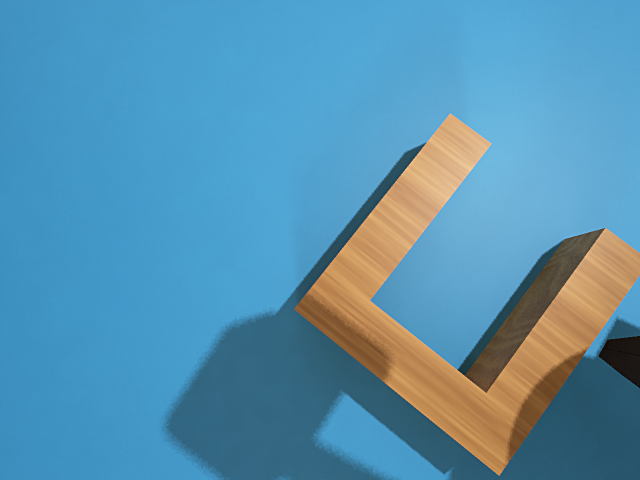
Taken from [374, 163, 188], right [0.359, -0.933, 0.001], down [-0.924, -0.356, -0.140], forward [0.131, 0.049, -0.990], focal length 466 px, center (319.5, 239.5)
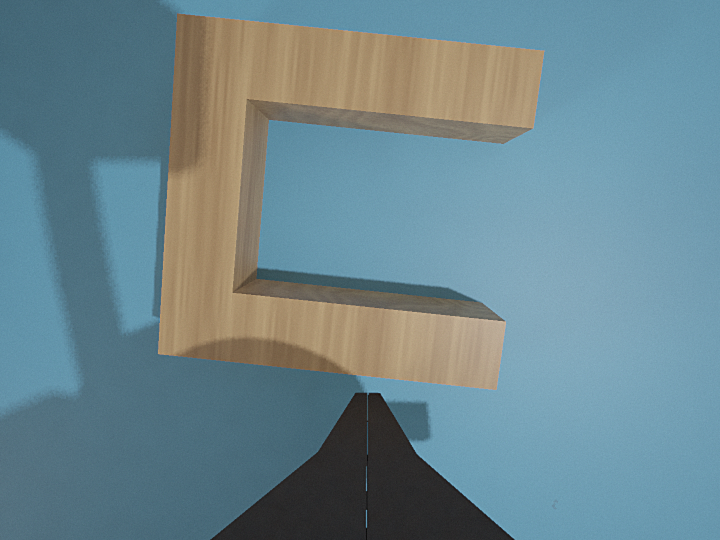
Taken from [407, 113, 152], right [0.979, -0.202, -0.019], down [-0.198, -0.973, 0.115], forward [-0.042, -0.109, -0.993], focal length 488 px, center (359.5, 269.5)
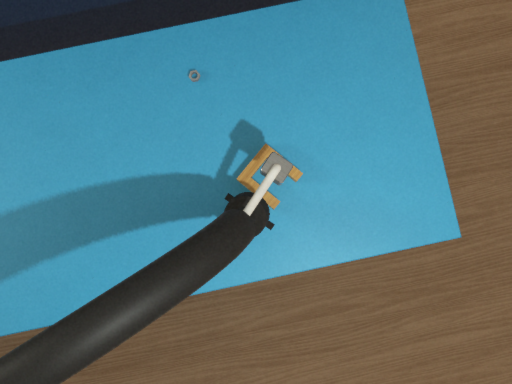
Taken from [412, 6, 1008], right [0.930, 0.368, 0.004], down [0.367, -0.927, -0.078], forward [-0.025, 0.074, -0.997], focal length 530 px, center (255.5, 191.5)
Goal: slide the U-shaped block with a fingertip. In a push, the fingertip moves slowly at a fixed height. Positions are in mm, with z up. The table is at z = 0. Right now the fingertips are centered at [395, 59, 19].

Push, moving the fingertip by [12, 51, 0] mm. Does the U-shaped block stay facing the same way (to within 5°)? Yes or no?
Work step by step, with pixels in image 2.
The push goes from [367, 409] to [374, 224].
In image 2, it goes mostly up.
The center of mass is at [318, 206].
The push's line passes right of the center of mass.
Pushing up, right of the center of mass, turns it counterclockwise.
Answer: No

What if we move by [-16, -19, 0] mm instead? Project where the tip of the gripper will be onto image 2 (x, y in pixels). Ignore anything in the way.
[328, 482]

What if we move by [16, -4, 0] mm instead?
[425, 413]

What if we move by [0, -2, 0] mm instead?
[368, 416]

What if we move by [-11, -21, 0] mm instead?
[346, 483]
